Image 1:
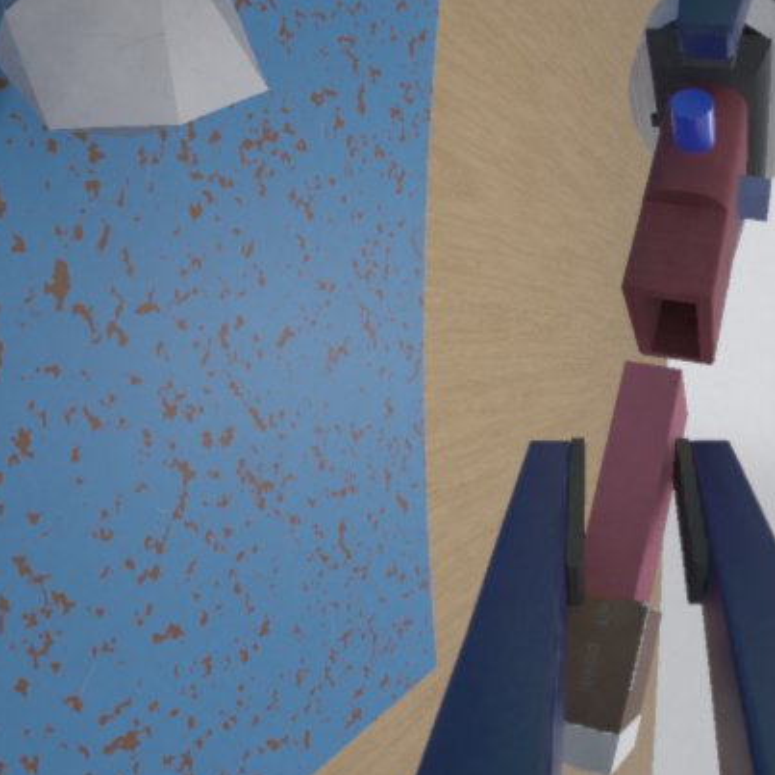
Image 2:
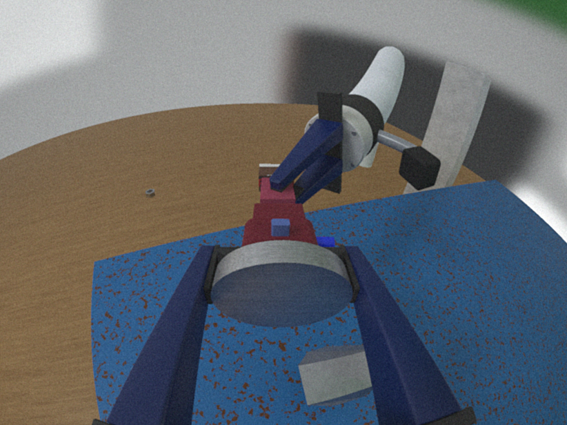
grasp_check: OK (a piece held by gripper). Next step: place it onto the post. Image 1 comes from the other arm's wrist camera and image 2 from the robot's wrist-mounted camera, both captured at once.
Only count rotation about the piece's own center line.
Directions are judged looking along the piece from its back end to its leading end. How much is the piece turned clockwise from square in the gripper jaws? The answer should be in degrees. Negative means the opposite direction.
0
